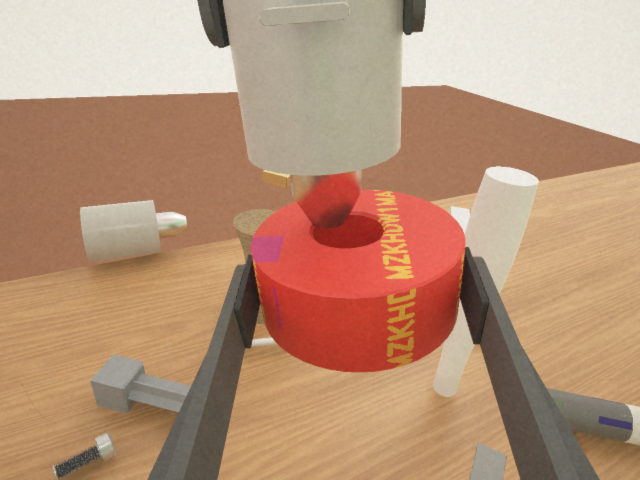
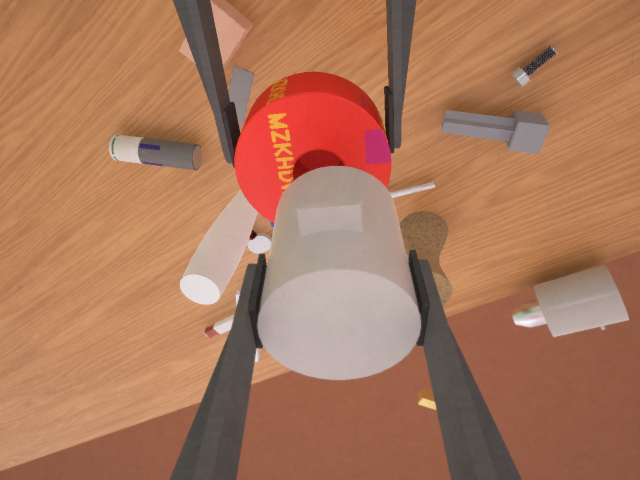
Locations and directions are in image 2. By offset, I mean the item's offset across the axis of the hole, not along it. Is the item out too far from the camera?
Yes
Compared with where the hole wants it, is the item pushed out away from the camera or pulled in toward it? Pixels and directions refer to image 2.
Pushed out
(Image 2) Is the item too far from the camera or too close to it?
Too far from the camera, by 5.3 mm.
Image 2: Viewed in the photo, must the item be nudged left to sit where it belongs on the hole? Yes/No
Yes
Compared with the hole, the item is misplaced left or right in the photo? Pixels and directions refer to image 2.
Right
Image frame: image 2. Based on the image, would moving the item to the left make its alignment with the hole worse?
No
